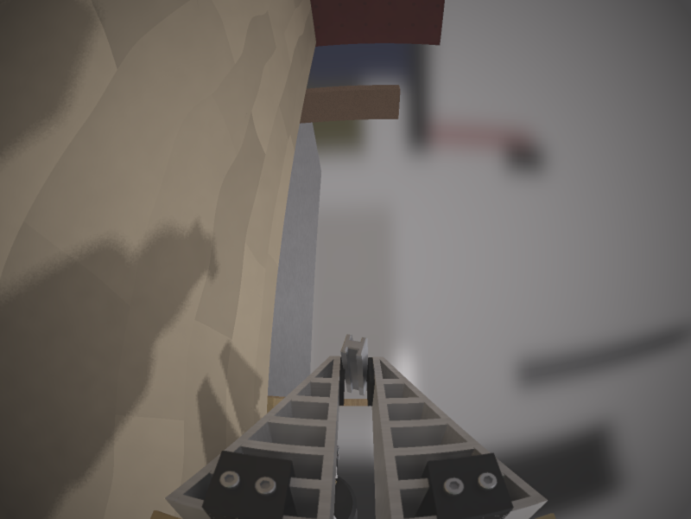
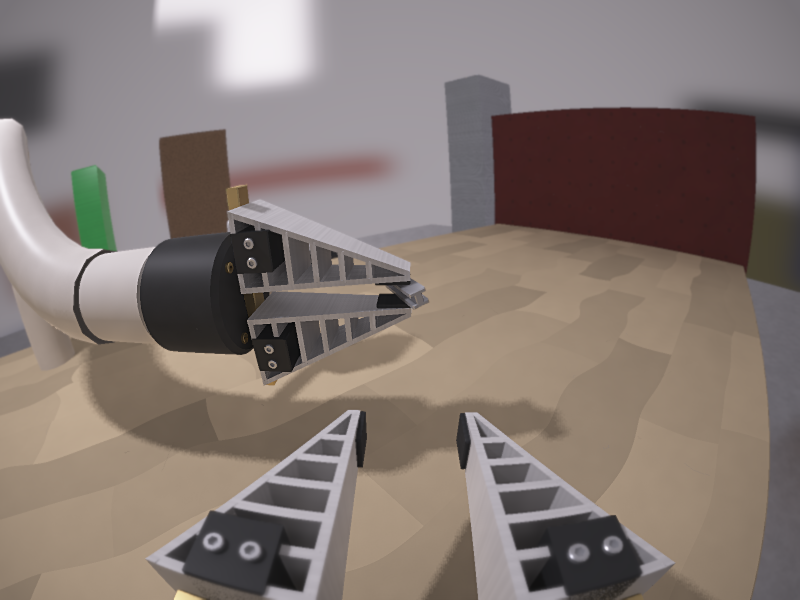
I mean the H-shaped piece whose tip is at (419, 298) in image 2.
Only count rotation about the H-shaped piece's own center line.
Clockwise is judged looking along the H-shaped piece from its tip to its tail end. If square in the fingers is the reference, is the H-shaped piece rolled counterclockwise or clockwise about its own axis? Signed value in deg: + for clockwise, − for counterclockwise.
-15
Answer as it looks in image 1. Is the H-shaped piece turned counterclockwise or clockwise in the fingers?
clockwise
